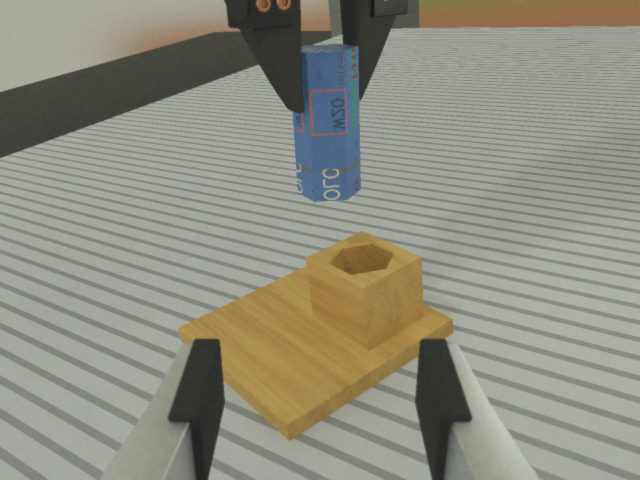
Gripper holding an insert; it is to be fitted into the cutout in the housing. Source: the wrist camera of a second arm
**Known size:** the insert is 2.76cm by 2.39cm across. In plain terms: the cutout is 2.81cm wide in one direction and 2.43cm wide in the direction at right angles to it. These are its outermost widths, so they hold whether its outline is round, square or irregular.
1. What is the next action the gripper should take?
Tilt the insert's rear end 4° left and 3° to the near side, pivoting on its tip. Twist it 6° counterclockwise, as seen from its rear end. Shift the insert 11.4 mm right and 14.8 mm to the near side. Then push it straight in.
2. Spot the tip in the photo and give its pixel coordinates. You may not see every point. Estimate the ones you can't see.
[329, 191]
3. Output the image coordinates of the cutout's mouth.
[362, 257]
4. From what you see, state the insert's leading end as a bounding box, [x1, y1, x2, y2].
[299, 181, 359, 201]
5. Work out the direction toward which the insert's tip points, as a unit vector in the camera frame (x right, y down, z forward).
[0.05, 0.91, 0.41]
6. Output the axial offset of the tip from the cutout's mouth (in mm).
26.0 mm
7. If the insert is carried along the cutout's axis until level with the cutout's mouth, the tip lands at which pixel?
[335, 243]
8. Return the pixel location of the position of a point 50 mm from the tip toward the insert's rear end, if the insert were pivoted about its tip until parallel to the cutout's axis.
[316, 75]
